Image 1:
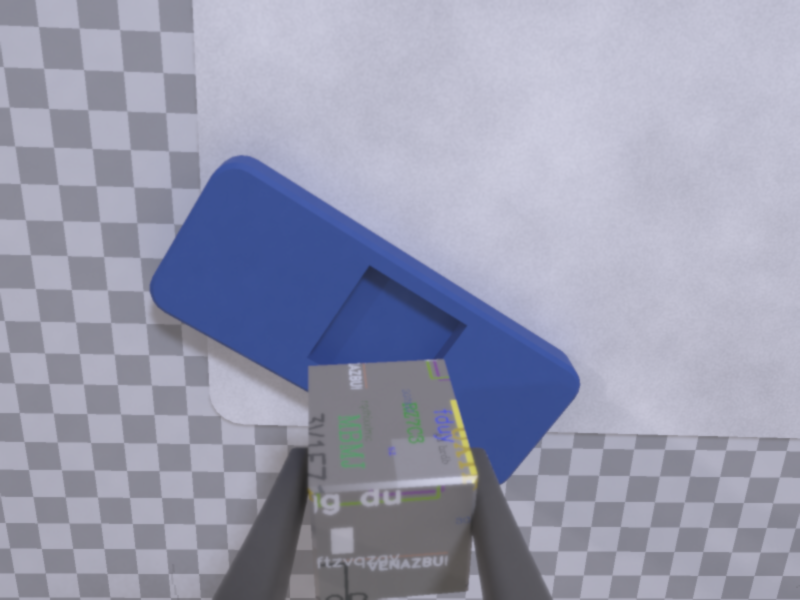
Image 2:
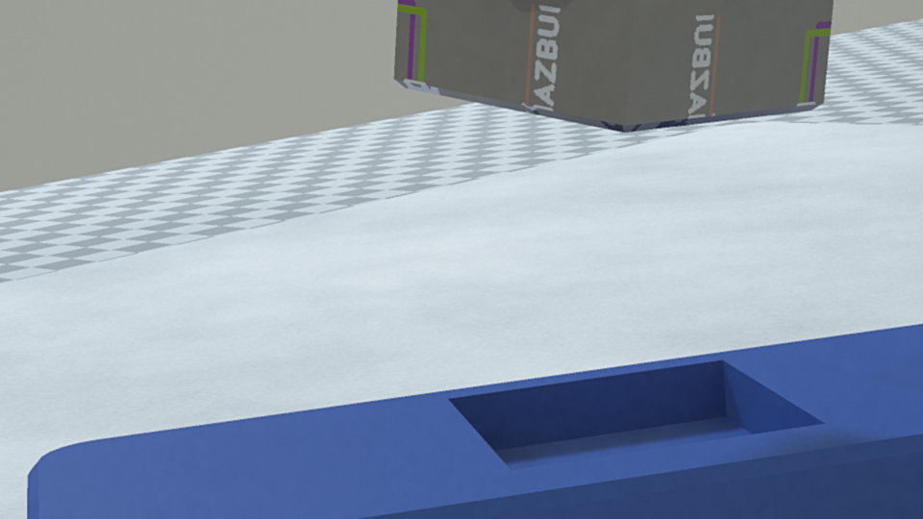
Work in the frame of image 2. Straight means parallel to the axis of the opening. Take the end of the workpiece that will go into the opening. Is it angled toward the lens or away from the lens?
Away from the lens
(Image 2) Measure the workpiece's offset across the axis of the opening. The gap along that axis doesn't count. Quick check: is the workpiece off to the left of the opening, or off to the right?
It's off to the right.
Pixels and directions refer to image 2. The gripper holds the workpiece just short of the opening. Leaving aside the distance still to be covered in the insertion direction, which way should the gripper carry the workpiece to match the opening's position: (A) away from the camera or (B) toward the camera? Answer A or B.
A
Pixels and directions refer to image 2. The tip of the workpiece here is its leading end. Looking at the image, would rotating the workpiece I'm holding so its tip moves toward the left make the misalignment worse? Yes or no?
Yes
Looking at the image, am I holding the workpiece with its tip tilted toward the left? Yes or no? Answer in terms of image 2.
Yes
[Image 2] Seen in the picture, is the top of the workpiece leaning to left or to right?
right
